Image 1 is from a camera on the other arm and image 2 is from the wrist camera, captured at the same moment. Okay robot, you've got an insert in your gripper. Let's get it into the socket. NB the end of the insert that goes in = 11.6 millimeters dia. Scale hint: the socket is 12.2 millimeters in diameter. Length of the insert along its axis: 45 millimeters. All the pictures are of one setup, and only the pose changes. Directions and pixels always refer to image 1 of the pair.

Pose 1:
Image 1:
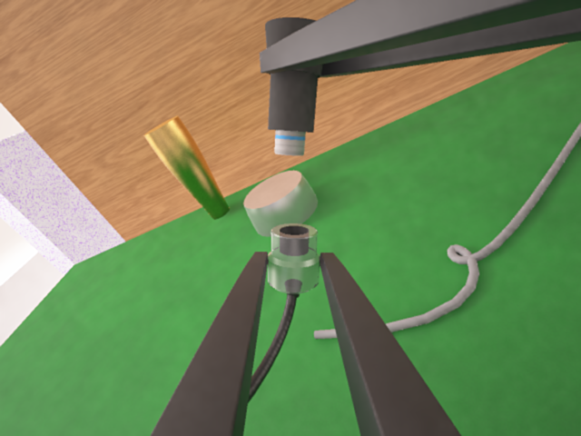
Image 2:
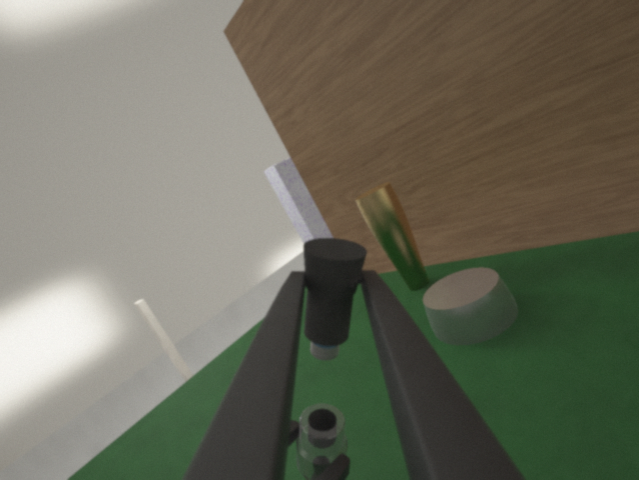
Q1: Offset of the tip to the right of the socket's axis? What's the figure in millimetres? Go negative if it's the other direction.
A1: -3

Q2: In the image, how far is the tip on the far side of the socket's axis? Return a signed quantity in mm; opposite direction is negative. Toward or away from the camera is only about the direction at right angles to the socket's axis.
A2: 3

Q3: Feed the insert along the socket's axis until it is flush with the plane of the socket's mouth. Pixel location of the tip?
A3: [288, 227]

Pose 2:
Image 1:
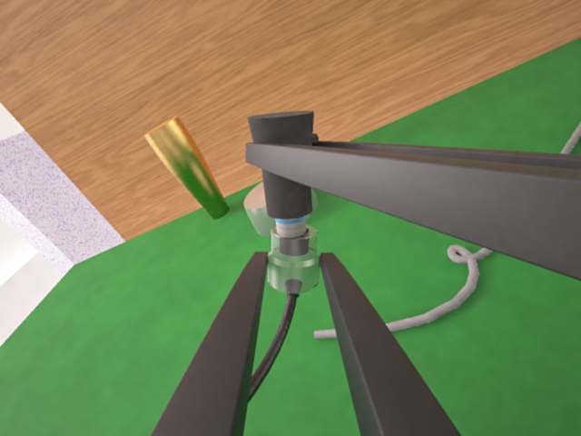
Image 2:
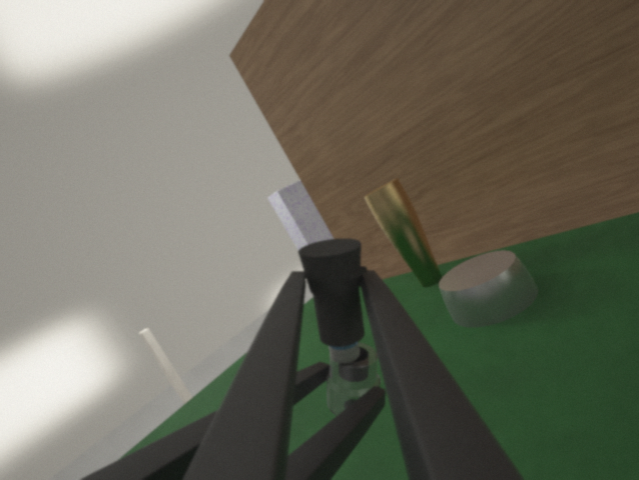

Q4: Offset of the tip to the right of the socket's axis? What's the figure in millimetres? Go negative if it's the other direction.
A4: -1

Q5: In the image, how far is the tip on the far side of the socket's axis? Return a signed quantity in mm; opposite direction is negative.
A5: -4

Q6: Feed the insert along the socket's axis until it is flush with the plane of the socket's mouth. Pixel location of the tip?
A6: [291, 233]

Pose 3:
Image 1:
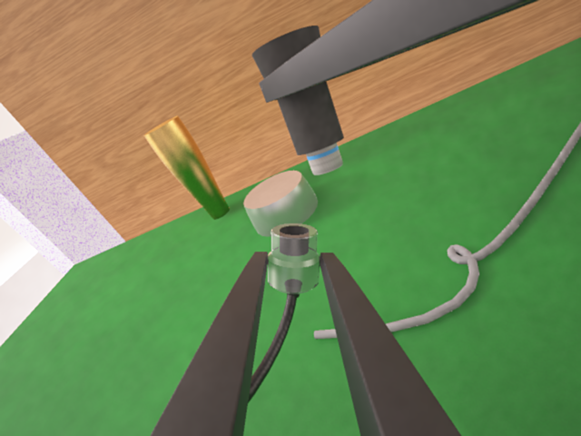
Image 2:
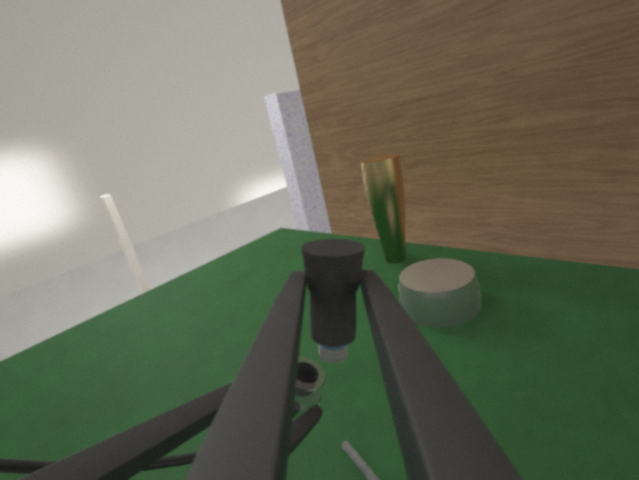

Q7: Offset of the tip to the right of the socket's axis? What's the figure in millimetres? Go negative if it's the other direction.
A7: 12

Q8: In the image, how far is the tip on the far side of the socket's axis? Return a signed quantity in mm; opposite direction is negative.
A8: -6

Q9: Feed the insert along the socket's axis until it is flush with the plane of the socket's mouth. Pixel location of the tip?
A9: [324, 236]

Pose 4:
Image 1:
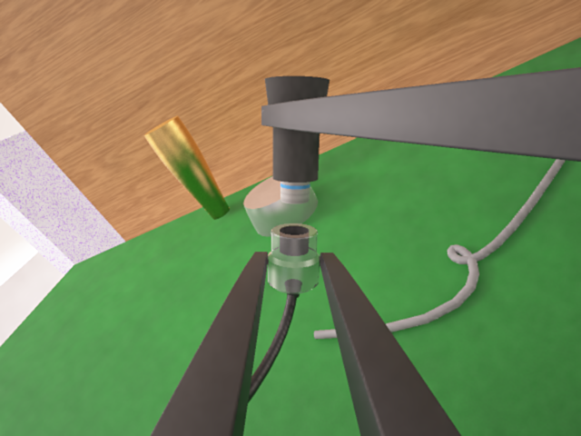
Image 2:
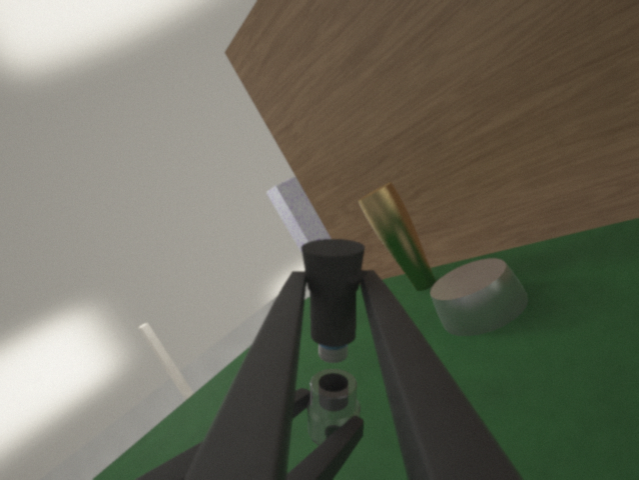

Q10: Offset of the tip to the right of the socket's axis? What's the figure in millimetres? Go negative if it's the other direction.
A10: 0

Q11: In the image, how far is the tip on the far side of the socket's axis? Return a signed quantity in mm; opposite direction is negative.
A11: 0

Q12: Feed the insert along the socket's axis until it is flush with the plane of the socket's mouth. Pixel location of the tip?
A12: [294, 230]
